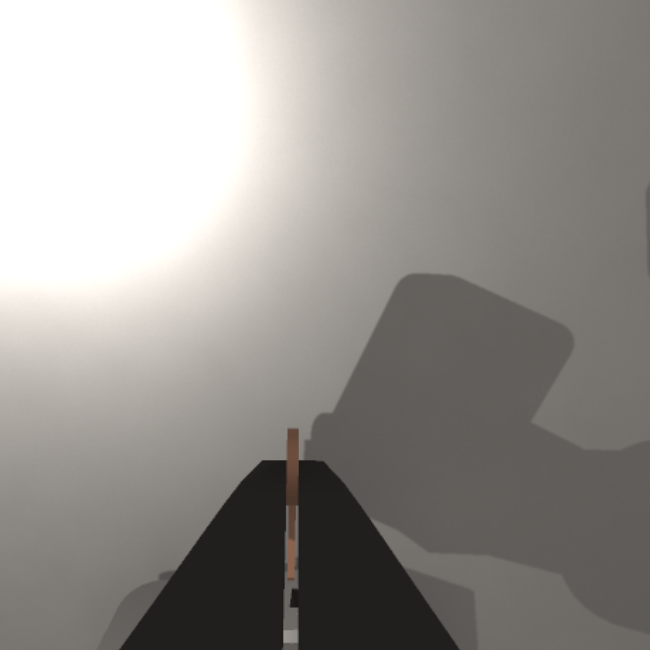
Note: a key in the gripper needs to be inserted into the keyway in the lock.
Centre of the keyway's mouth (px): x=294, y=597
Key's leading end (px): x=291, y=578
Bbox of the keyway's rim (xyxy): [289, 588, 300, 607]
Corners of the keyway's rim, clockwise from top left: x=291, y=588, x=300, y=588, x=298, y=607, x=289, y=607
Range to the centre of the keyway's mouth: 19.4 cm
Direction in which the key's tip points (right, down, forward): [-0.02, 0.97, 0.23]

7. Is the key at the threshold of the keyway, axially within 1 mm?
No
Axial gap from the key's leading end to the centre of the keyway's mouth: 4.7 mm
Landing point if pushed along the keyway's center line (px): x=293, y=592

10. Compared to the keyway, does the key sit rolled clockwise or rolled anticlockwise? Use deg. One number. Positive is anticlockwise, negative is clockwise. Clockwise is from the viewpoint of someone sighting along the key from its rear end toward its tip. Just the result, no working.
5

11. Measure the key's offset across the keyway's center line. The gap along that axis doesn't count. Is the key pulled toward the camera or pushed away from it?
pushed

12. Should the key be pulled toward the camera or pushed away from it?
pulled

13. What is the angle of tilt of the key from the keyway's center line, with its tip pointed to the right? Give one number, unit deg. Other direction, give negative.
-8

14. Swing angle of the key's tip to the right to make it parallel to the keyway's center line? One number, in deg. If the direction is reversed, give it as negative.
8
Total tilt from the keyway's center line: 8 deg
